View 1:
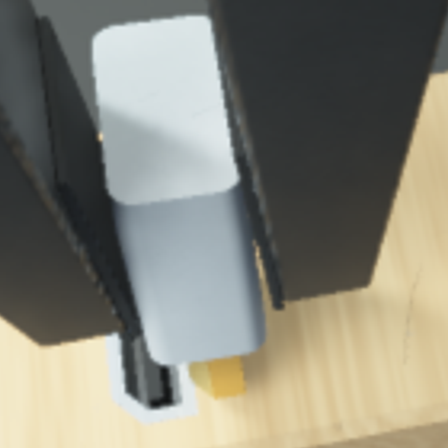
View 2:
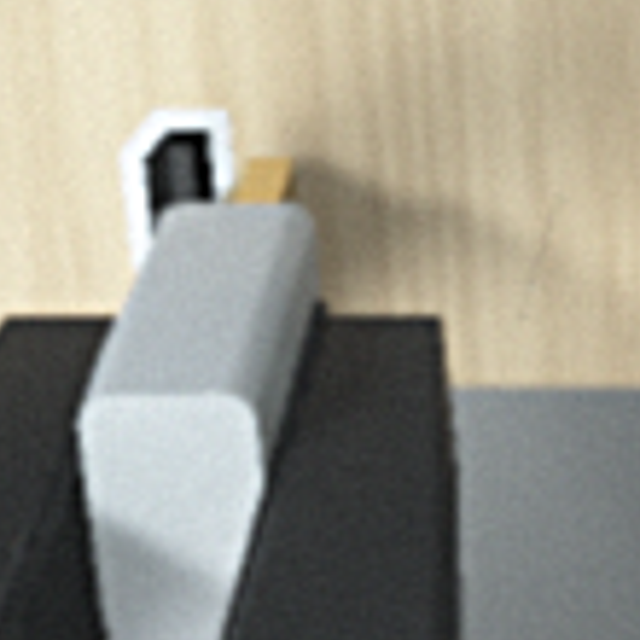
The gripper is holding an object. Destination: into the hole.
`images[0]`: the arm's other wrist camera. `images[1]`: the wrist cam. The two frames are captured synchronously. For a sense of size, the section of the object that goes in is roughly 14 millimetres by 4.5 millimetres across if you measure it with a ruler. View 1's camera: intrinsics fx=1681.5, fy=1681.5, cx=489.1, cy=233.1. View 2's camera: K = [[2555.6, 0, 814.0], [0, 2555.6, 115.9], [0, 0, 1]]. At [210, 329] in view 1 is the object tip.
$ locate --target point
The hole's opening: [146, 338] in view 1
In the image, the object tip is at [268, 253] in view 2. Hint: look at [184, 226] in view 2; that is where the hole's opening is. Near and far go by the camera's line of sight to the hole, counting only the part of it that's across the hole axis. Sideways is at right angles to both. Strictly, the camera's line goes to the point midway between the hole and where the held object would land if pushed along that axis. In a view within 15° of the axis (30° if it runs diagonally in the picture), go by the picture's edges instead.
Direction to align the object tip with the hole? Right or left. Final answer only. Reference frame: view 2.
left
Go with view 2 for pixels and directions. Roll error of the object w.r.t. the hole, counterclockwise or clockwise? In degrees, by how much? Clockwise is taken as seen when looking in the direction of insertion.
0 deg
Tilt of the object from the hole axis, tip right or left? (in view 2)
left
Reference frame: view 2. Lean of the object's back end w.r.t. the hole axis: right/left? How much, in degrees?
right, 3 deg
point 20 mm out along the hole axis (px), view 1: [100, 217]
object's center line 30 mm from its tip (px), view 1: [169, 128]
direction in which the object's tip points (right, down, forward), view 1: [-0.04, 0.53, 0.85]
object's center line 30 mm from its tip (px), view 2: [187, 497]
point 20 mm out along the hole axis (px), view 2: [107, 374]
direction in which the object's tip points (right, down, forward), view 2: [-0.05, -0.39, 0.92]
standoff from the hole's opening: 1.6 mm
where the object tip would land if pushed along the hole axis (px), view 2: [273, 242]
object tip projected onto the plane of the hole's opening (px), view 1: [212, 337]
